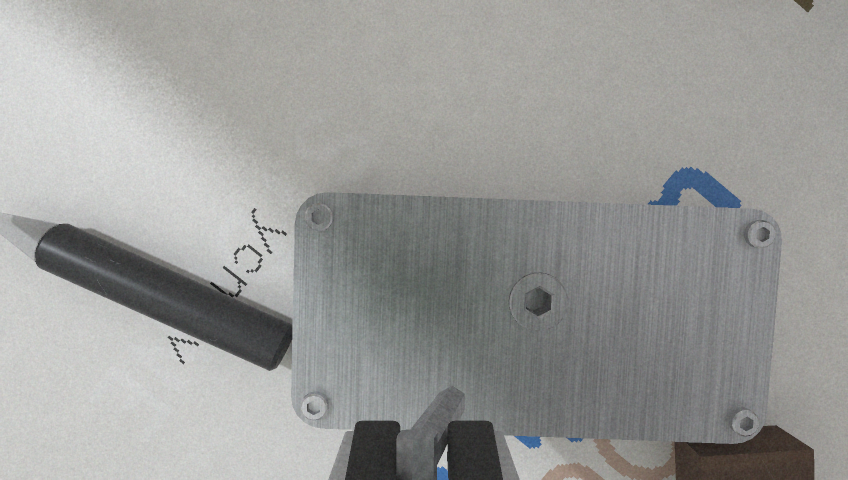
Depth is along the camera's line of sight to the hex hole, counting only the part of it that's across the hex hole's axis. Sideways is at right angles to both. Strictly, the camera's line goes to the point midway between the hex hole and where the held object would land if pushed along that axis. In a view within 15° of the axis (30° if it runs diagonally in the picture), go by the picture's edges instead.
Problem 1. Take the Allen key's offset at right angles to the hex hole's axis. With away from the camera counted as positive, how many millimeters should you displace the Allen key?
-4 mm
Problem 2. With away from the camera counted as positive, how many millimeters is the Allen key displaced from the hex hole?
4 mm
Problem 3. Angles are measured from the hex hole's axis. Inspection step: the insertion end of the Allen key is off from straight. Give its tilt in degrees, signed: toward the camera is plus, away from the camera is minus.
-12°
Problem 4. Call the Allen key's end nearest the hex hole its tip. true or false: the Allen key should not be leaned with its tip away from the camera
true
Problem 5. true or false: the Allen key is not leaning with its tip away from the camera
false
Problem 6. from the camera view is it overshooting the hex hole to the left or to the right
to the left
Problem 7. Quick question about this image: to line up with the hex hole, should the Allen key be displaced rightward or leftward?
It should be displaced rightward.
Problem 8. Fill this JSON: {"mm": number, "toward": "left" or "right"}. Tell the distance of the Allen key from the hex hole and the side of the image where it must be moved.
{"mm": 25, "toward": "right"}
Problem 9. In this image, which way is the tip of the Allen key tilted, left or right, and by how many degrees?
Right, 6 degrees
